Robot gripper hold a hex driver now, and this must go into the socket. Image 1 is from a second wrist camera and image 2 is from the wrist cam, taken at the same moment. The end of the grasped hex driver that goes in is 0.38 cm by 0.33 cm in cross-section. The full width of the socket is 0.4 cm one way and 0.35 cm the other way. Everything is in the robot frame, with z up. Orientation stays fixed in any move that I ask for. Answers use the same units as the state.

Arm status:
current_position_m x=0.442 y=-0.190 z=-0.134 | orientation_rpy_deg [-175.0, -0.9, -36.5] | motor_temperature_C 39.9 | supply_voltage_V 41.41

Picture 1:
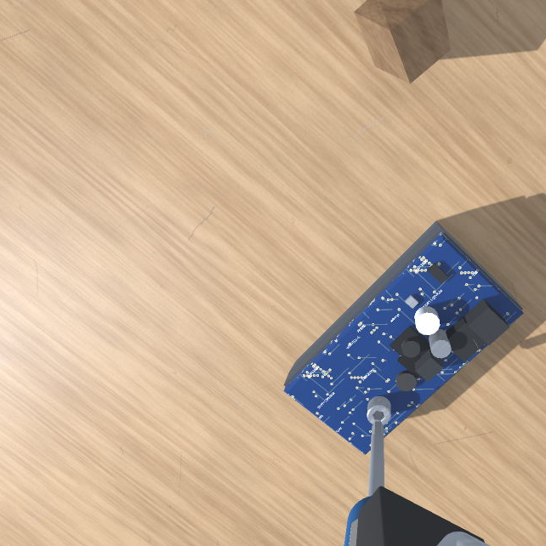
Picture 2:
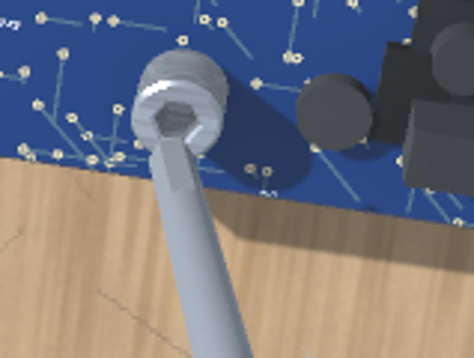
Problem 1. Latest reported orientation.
[-175.0, -0.9, -36.5]

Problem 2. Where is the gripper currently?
x=0.442 y=-0.190 z=-0.134
